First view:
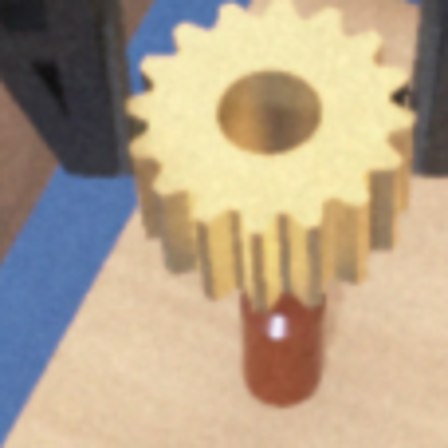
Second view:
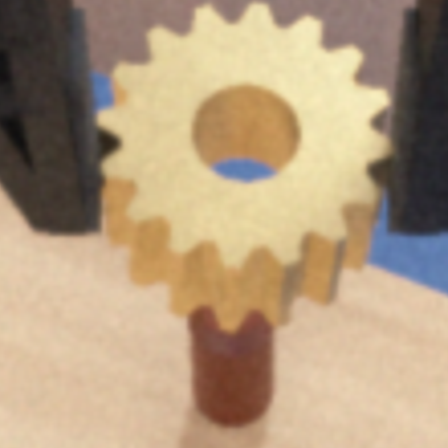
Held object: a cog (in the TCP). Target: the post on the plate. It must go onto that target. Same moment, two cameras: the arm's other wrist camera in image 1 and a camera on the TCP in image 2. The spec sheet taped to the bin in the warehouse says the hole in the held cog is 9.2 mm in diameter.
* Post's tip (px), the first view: x=283, y=291
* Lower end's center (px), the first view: x=274, y=197
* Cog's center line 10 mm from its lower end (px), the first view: x=270, y=123
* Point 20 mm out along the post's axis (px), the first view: x=284, y=174
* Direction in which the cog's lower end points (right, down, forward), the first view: [0.04, 0.39, 0.92]
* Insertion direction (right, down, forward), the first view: [0.00, 0.33, 0.94]
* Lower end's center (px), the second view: x=241, y=204
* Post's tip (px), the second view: x=231, y=309
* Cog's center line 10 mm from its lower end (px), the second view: x=245, y=142
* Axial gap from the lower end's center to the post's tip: 17.1 mm
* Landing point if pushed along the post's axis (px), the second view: x=241, y=305
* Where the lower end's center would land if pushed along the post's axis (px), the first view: x=273, y=295

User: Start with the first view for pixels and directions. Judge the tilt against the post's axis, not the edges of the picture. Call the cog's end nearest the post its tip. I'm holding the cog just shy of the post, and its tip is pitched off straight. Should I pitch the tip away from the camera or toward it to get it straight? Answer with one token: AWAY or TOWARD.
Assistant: AWAY
